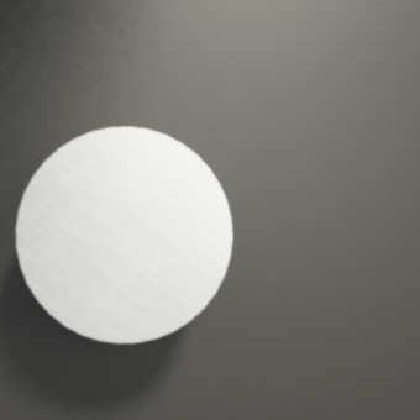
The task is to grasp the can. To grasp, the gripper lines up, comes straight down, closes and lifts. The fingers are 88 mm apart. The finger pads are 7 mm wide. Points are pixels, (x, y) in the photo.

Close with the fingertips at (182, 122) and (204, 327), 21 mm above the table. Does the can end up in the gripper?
No.
